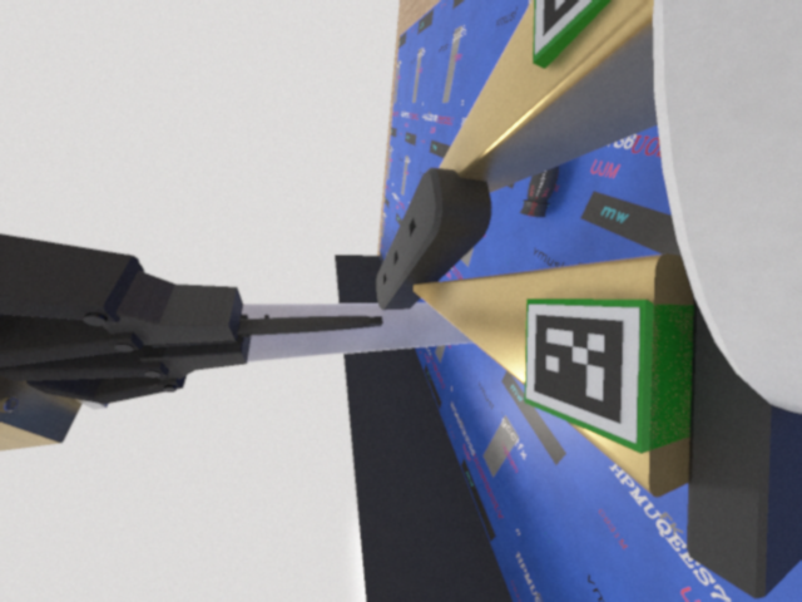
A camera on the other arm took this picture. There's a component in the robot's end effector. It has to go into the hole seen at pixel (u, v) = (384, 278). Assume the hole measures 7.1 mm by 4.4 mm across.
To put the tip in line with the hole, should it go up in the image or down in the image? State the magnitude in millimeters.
up, 20.0 mm
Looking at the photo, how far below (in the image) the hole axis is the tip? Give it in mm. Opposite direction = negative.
20.0
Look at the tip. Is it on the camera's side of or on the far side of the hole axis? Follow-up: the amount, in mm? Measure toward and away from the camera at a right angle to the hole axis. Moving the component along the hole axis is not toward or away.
Can't tell exactly from this view: somewhere between 8.0 mm to the camera's side and 3.0 mm to the far side. A closer look or another angle would help.
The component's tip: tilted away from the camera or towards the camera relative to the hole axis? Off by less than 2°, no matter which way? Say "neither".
neither
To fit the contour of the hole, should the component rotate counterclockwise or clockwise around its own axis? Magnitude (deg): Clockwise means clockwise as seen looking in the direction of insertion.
Unclear from this view: somewhere between 12.0° clockwise and 32.0° counterclockwise. A closer look or another angle would help.
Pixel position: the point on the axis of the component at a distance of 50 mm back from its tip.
(262, 326)
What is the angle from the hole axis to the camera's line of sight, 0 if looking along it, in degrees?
77.5°
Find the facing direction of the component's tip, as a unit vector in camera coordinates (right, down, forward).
[0.96, -0.03, 0.27]
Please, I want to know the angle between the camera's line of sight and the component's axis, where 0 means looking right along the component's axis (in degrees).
78.4°
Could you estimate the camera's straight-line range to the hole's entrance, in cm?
13.4 cm
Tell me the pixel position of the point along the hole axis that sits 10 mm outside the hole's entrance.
(363, 278)
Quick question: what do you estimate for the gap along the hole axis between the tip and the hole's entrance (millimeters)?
2.9 mm
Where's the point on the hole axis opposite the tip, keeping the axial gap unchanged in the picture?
(378, 278)
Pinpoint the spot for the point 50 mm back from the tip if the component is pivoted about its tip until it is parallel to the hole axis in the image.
(262, 326)
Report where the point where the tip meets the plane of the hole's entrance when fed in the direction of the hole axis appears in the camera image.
(387, 320)
